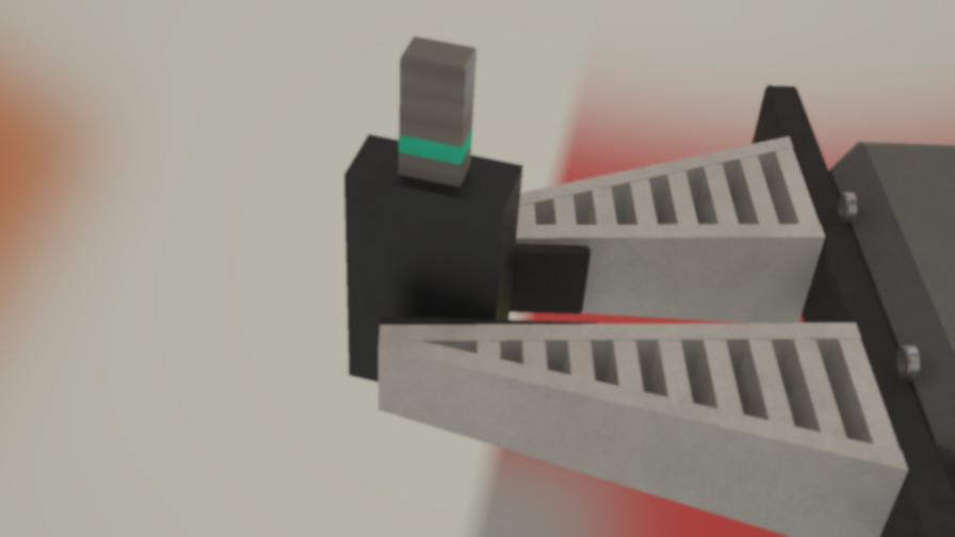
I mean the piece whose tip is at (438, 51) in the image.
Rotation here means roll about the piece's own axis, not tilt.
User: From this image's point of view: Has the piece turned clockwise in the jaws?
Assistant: yes
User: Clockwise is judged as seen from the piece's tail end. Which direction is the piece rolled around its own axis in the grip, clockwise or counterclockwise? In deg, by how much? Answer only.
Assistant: 16 deg counterclockwise
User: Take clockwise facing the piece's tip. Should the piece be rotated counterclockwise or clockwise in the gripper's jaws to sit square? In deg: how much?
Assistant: 16 deg counterclockwise
